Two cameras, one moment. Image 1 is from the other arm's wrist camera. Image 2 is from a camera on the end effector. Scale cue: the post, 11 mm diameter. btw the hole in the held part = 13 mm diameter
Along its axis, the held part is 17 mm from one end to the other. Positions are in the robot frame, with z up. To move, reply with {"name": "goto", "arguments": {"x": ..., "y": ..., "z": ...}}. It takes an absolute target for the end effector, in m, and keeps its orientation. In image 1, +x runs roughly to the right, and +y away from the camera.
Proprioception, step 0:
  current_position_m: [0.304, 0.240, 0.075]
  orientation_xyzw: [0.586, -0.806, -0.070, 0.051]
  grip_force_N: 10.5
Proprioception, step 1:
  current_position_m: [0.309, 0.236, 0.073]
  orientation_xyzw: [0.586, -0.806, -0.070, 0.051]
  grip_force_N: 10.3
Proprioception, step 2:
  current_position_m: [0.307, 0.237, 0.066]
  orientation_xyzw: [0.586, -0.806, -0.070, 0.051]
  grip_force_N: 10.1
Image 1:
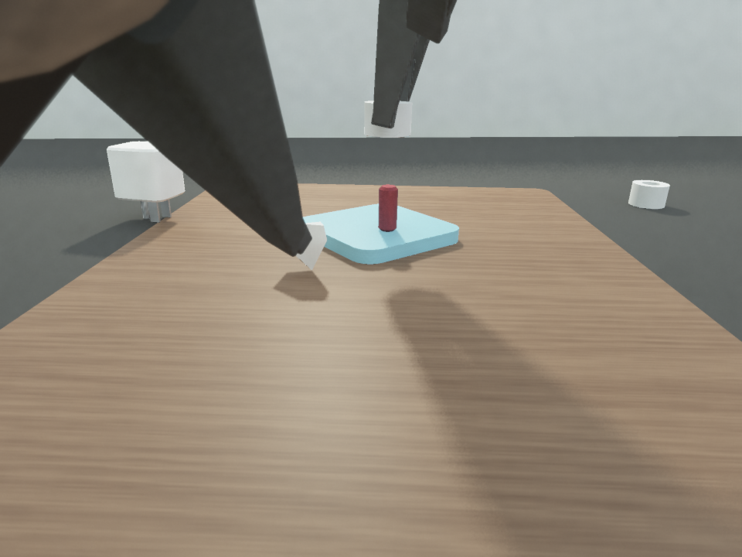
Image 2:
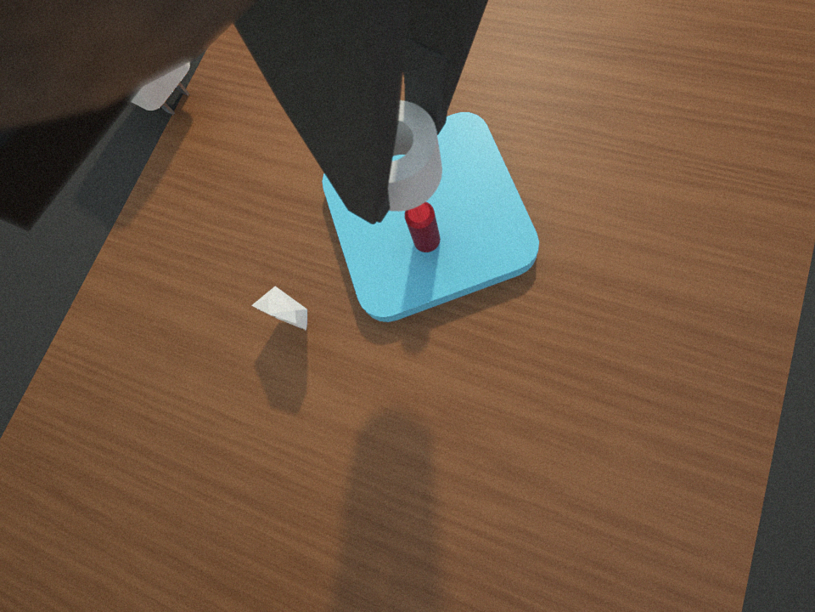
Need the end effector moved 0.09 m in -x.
{"name": "goto", "arguments": {"x": 0.217, "y": 0.237, "z": 0.066}}
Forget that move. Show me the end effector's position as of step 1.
[0.309, 0.236, 0.073]
